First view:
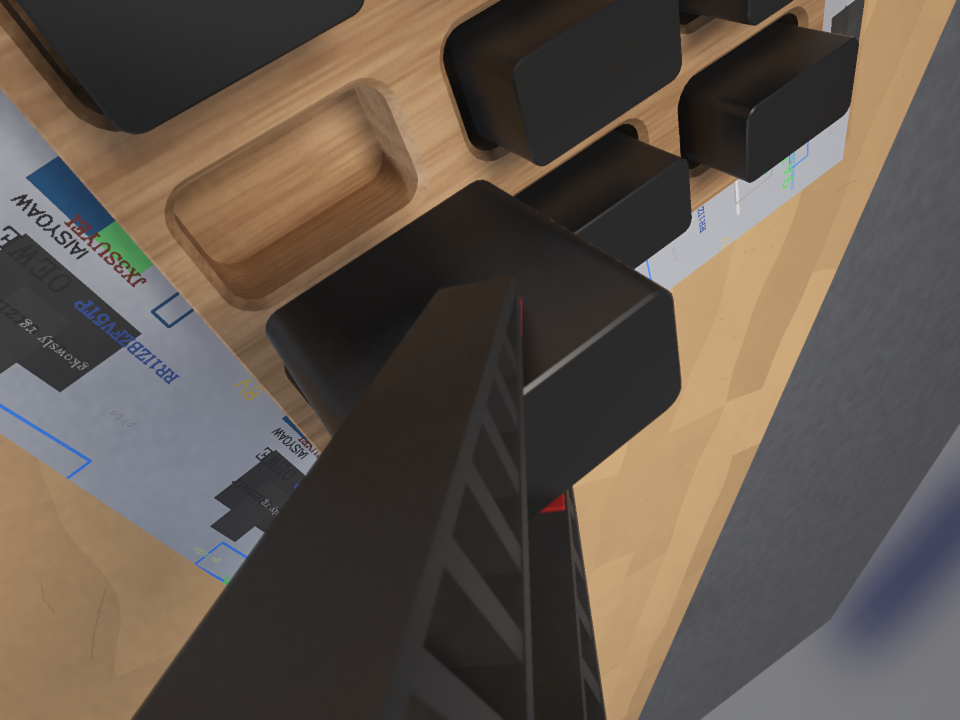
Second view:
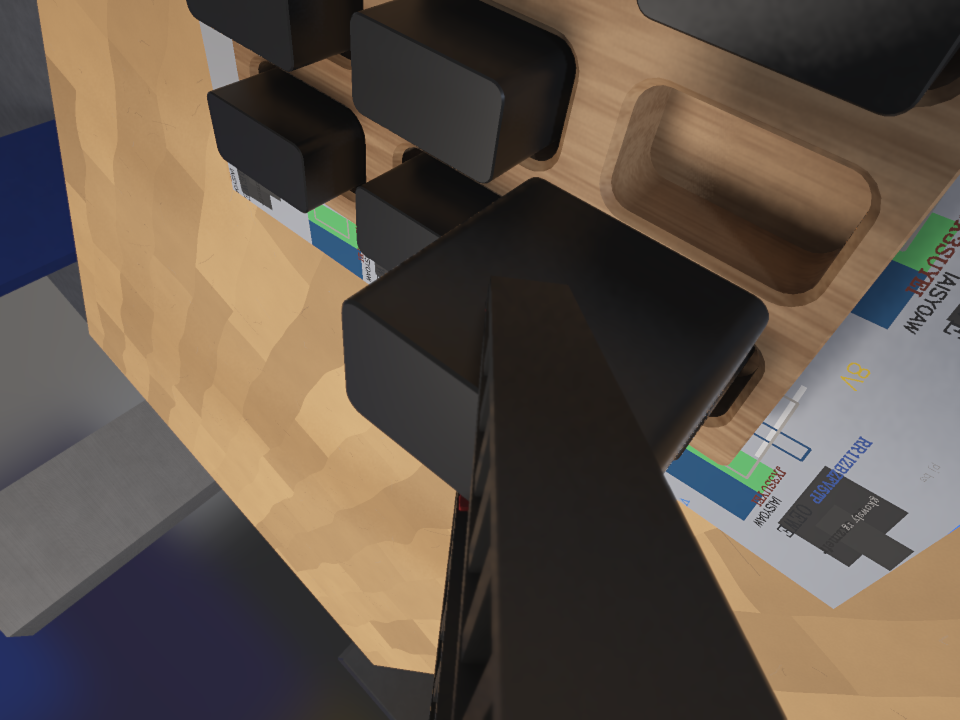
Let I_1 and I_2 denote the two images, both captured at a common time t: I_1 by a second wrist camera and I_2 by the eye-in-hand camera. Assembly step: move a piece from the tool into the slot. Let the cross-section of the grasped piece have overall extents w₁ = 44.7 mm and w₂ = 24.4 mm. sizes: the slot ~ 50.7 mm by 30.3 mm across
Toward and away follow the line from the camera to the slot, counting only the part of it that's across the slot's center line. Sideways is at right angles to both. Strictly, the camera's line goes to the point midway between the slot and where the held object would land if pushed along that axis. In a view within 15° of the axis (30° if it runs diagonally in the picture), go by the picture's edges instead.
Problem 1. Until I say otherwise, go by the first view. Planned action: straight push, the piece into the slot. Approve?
Yes. It's lined up and straight, so guide it straight in.

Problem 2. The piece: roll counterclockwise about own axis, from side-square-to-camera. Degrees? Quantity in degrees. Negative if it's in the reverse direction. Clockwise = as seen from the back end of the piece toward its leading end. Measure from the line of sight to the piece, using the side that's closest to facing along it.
-14

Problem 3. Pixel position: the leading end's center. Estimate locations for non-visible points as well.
(404, 296)

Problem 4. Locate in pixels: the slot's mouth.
(310, 200)

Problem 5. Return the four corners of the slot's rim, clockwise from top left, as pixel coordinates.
(160, 205), (379, 76), (429, 196), (247, 314)

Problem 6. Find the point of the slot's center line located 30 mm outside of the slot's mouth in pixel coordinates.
(368, 256)

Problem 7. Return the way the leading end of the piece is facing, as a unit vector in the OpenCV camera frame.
[-0.54, -0.51, 0.67]

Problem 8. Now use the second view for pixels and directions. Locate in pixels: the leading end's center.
(621, 289)

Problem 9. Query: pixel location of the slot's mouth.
(721, 196)

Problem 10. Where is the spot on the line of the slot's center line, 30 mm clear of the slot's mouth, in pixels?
(653, 262)

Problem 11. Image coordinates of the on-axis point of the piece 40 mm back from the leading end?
(471, 434)

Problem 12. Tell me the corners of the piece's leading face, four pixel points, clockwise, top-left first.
(529, 171), (775, 307), (710, 404), (507, 276)

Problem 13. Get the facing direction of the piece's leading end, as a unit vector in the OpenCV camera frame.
[0.62, -0.54, 0.57]

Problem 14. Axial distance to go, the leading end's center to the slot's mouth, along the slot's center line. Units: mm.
43.2 mm

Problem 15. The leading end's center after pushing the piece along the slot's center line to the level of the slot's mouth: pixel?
(725, 188)

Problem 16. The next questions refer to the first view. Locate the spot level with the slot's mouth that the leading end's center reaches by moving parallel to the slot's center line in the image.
(314, 208)
